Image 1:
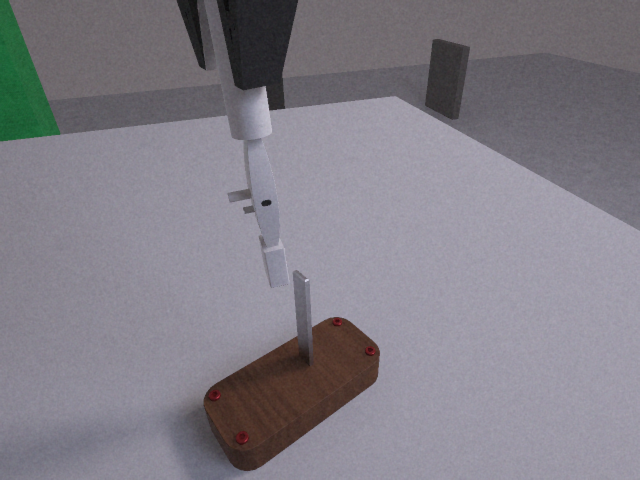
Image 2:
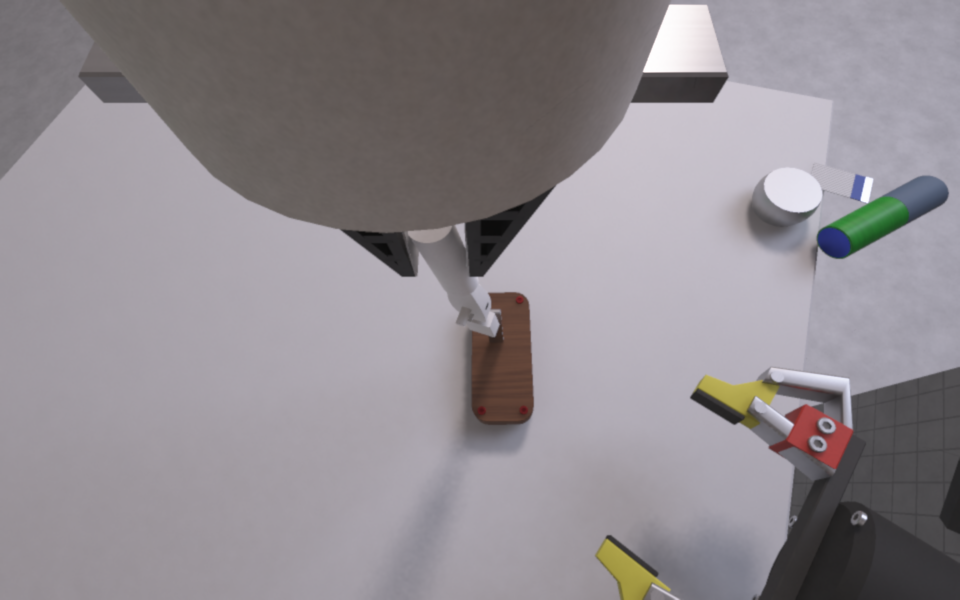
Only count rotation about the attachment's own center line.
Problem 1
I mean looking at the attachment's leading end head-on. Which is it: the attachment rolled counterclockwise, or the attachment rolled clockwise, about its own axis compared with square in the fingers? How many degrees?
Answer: counterclockwise, 20.8°
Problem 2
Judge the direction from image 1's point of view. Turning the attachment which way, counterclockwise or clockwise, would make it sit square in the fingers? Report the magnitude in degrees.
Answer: counterclockwise, 20.8°
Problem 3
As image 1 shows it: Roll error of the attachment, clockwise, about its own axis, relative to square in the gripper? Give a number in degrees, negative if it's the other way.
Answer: +20.8
